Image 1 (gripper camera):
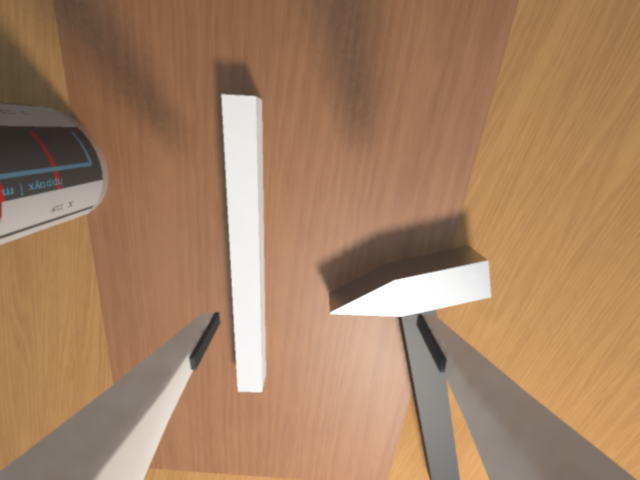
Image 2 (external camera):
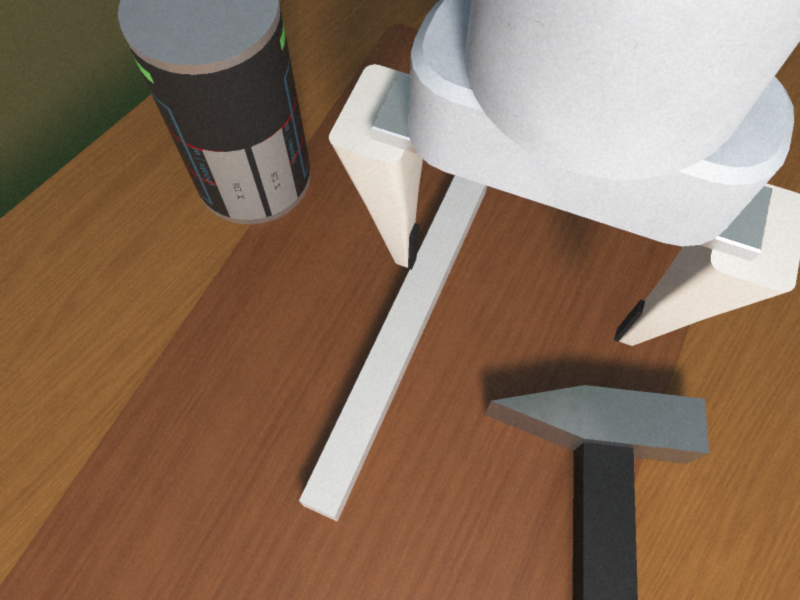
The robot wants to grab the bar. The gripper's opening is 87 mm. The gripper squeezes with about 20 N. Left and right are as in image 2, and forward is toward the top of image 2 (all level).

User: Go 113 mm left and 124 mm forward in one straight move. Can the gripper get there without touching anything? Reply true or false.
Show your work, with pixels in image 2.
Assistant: Path of the gripper's tip: (512, 298) to (264, 66)
Height above the table: 73 mm to 73 mm
After 79 mm, a finger hits the can at (246, 49).
Answer: false
